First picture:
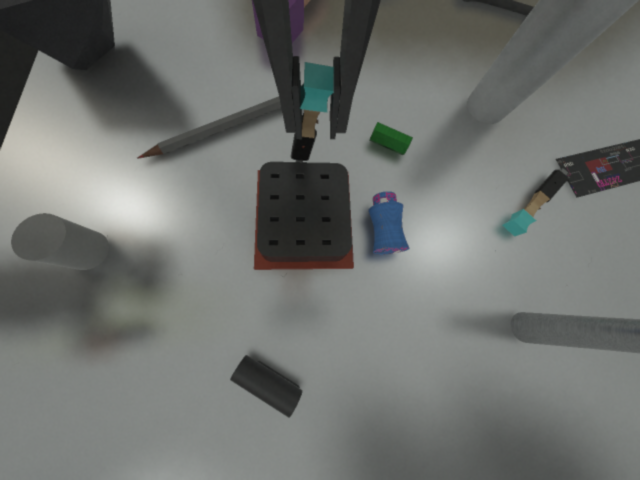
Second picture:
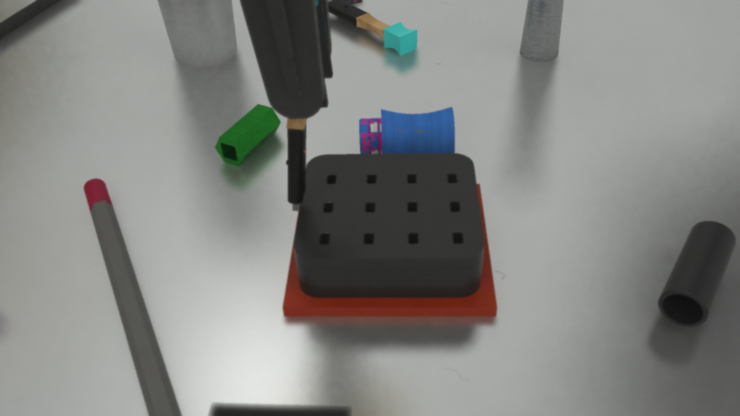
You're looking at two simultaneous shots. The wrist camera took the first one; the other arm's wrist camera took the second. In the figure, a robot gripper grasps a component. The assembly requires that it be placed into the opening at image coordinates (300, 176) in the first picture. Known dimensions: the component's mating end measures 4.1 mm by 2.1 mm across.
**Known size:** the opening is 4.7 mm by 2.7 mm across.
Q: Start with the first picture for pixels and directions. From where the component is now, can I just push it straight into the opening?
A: No. Tilt the component's back end 6° left and 5° to the far side, pivoting on its tip. Shift the component 0.6 mm right and 9.6 mm to the near side. Then push it straight in.
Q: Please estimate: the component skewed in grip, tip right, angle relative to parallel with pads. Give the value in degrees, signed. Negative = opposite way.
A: -10
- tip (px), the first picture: [299, 160]
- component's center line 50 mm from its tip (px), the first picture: [313, 101]
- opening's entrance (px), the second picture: [328, 207]
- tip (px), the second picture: [296, 207]
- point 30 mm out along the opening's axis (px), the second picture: [320, 124]
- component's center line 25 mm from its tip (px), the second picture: [297, 134]
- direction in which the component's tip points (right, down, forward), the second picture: [-0.06, 0.83, 0.56]
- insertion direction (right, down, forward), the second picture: [0.04, 0.76, 0.65]
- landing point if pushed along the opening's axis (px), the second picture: [296, 208]
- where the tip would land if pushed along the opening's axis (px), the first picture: [299, 160]
